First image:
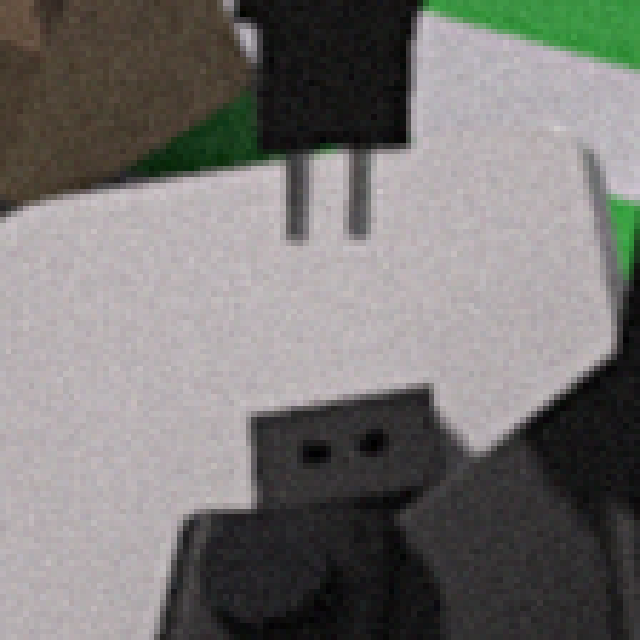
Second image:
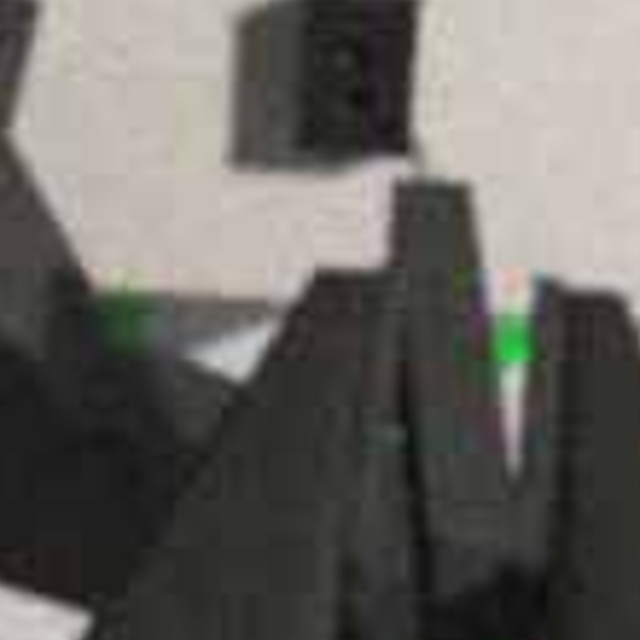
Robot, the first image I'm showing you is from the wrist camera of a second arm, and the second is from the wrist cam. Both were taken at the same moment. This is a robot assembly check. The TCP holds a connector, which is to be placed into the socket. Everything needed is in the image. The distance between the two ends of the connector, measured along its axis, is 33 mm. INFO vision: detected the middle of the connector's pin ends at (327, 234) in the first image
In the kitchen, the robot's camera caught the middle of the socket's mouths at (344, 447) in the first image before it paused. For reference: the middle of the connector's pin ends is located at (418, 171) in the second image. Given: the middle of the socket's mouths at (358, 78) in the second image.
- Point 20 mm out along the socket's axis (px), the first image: (263, 129)
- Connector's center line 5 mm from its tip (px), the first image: (330, 143)
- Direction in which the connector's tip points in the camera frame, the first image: [-0.13, 0.77, 0.63]
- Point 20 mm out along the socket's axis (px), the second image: (348, 212)
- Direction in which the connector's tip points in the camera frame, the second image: [0.00, -0.55, 0.83]
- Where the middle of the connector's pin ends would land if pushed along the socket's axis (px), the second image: (419, 104)
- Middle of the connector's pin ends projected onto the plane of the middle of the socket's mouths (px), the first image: (365, 389)
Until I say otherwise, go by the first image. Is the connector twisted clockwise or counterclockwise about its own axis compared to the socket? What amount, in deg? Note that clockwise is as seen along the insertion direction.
Counterclockwise, 1°
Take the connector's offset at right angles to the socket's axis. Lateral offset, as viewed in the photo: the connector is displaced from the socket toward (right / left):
Right
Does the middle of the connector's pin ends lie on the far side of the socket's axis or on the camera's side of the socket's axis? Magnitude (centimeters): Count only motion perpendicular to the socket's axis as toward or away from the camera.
Far side, 0.30 cm
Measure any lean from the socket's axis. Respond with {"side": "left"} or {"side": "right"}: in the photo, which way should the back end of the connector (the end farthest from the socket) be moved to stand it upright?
{"side": "left"}
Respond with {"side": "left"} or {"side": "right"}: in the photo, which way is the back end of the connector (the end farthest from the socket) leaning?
{"side": "right"}
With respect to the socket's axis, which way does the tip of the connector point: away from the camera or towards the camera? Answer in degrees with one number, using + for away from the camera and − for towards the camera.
-3
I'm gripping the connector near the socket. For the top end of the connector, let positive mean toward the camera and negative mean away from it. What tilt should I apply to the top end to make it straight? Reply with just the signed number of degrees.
3
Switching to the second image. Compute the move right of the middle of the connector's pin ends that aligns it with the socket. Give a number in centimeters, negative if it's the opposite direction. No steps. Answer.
-0.31
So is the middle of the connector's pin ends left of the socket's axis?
No
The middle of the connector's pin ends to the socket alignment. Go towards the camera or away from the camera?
Towards
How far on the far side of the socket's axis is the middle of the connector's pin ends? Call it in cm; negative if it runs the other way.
0.12
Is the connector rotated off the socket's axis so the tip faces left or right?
Left
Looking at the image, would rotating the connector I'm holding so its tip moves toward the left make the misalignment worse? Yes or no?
Yes
